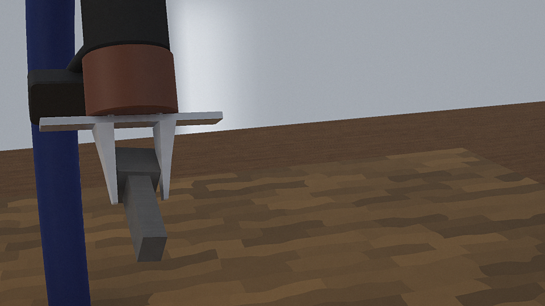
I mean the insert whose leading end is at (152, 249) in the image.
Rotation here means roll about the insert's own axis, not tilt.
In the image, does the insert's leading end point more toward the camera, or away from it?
toward
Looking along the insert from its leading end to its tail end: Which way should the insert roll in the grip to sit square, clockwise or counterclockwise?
counterclockwise
